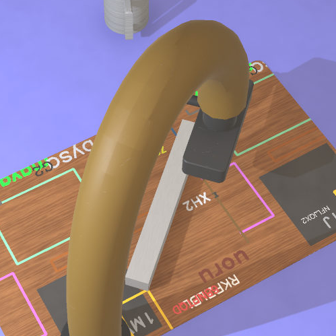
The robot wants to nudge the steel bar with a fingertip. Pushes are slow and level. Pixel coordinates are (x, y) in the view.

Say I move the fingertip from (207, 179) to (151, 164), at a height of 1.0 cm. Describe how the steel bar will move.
It slides, and turns counterclockwise by about 25° (seen from above).
